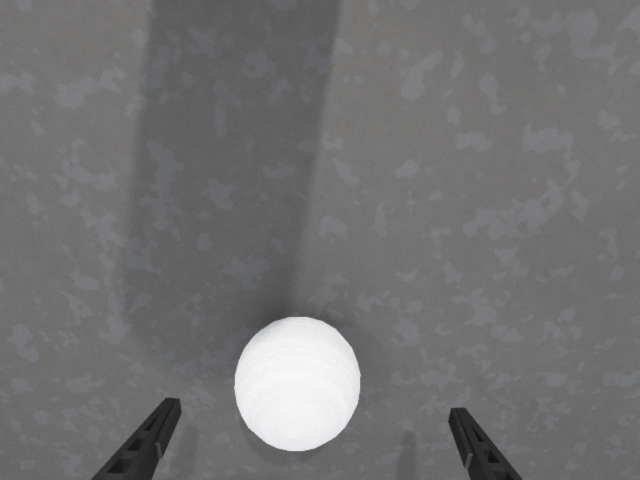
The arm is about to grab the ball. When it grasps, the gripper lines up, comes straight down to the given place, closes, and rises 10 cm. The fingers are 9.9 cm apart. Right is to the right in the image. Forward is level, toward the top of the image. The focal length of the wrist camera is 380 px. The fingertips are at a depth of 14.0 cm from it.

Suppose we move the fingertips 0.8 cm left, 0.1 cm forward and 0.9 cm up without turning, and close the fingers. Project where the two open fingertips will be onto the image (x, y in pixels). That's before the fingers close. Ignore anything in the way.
(148, 424) and (433, 434)

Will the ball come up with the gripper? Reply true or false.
false
